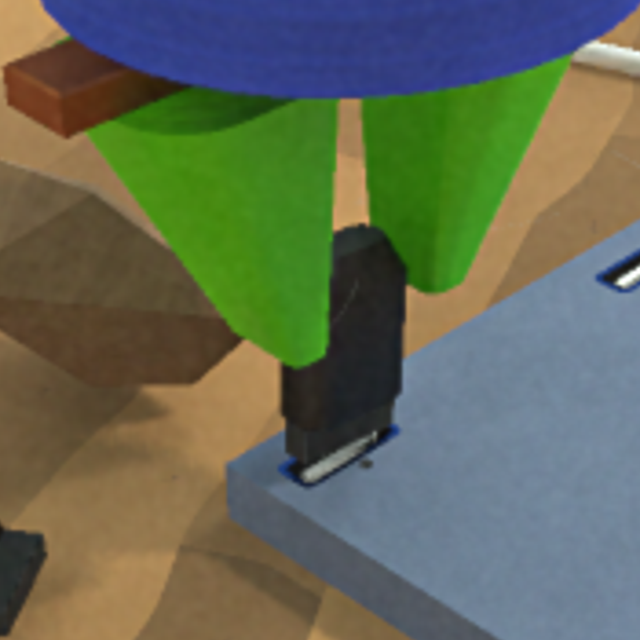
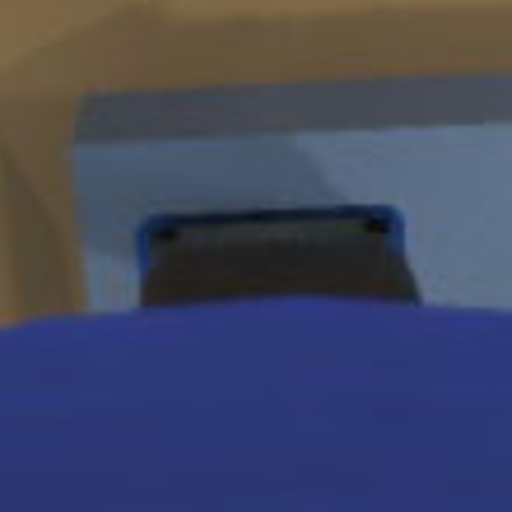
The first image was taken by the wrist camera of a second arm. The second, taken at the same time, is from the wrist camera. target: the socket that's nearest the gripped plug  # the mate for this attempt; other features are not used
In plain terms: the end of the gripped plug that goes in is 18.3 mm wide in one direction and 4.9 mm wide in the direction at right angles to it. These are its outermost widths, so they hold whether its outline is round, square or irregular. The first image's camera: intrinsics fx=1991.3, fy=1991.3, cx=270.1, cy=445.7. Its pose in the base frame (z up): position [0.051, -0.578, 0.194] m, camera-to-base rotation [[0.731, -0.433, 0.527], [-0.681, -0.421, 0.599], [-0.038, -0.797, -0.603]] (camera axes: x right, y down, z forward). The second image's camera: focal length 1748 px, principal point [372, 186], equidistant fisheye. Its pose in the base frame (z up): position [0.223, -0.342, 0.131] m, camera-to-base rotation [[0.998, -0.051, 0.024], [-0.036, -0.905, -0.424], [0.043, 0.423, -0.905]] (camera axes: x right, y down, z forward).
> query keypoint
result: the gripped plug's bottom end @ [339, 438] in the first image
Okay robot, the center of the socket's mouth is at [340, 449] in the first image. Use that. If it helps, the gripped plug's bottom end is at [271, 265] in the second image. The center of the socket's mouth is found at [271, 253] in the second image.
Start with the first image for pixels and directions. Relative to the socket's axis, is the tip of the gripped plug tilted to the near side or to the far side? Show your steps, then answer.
If it were straight, the gripped plug would be seen about 53° from end-on
It's seen about 58° from end-on
Its back end leans 58 - 53 = 5° to the far side, so its tip points to the near side
Answer: near side

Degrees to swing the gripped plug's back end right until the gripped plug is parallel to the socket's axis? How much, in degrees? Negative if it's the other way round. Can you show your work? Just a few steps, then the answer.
Tip at [339, 438]
30 mm back along its center line: [345, 262]
If it were straight, that would be at [336, 270]
The difference has a component of 9.2 px right
At about 6.99 px/mm, that's 9.2 / 6.99 = 1.3 mm
Its back end leans asin(1.3 / 30) = 2° that way, so its tip points left
Answer: -2

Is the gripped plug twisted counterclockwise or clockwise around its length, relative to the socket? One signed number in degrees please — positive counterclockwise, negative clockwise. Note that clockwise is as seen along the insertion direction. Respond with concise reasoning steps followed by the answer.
Across its tip, its midline runs from [294, 459] to [383, 418]
Matched to the socket, that would run from [296, 460] to [382, 417]
So it's rolled about 3° clockwise
Answer: -3
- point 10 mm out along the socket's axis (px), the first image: [339, 396]
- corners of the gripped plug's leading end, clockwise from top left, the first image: [283, 452], [373, 411], [394, 424], [305, 466]
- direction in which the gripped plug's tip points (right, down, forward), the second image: [-0.13, -0.39, 0.91]
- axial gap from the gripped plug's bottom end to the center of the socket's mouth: 2.1 mm
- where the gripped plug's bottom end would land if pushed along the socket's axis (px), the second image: [271, 252]
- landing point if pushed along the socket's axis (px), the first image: [340, 449]
